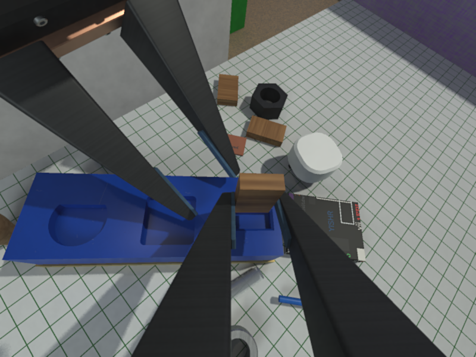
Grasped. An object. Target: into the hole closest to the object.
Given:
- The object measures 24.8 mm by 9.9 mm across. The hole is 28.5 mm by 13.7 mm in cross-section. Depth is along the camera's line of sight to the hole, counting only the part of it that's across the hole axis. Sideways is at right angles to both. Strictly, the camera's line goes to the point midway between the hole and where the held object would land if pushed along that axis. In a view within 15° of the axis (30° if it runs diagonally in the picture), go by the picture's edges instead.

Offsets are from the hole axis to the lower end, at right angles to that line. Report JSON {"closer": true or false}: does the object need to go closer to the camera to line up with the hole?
{"closer": true}

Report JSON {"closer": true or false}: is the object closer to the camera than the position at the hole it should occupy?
{"closer": false}

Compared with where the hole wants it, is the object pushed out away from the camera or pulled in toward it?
Pushed out

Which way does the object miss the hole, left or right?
left
